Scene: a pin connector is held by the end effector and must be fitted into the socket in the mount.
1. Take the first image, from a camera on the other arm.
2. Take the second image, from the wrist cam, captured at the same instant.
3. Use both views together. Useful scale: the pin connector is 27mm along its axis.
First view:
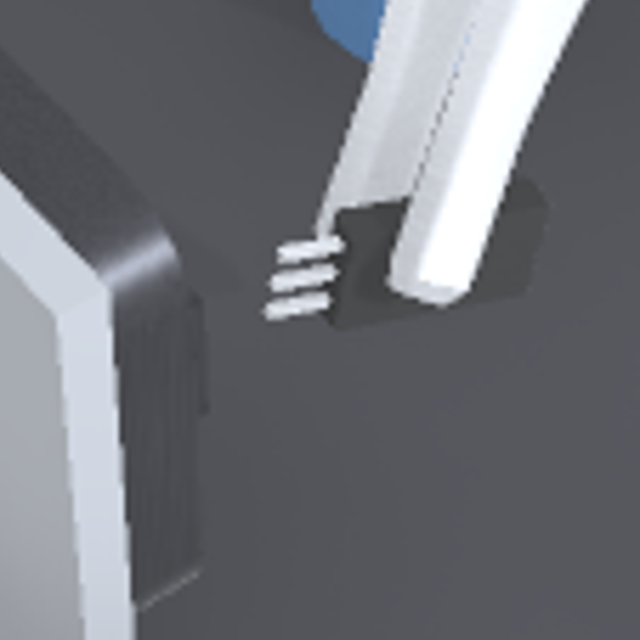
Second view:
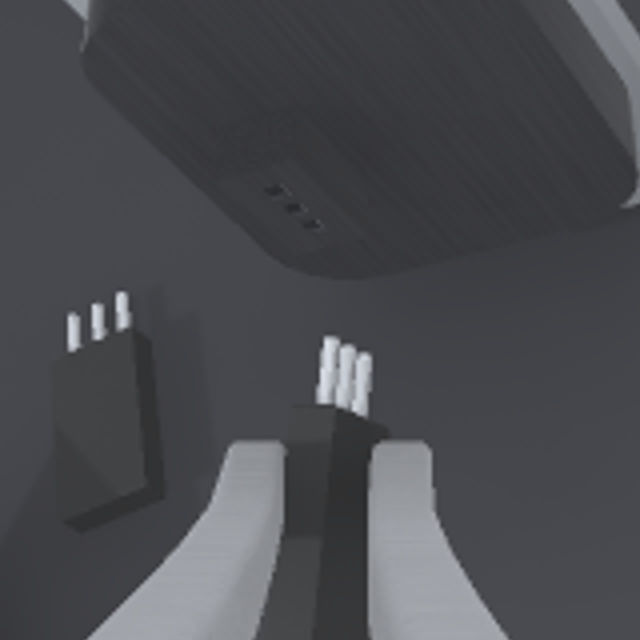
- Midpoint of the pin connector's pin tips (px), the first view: (273,283)
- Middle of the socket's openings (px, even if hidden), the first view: (179,329)
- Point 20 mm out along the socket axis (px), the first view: (358,229)
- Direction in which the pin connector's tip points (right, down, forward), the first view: [-0.88, 0.13, -0.45]
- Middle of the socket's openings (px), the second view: (294,209)
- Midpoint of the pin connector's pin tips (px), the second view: (348,346)
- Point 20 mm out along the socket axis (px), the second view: (288,405)
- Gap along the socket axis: 12.6 mm
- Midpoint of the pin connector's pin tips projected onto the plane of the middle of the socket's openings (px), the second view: (349,228)
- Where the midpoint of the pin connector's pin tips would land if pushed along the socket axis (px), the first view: (160,346)

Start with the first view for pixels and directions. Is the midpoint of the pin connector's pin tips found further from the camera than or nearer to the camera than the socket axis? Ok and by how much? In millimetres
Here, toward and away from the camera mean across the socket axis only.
6.3 mm further

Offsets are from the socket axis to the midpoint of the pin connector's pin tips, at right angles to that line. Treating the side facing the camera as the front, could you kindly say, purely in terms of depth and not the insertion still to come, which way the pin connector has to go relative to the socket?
Toward the front

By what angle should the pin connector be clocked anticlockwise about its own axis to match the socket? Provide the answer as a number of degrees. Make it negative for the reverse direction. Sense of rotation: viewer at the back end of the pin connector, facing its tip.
2

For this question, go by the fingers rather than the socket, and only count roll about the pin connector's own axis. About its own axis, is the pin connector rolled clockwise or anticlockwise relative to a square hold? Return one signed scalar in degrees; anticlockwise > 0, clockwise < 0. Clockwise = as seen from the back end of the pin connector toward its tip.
24

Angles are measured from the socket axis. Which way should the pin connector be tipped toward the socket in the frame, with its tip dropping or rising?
dropping

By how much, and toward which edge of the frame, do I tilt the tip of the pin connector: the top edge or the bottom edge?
17° toward the bottom edge
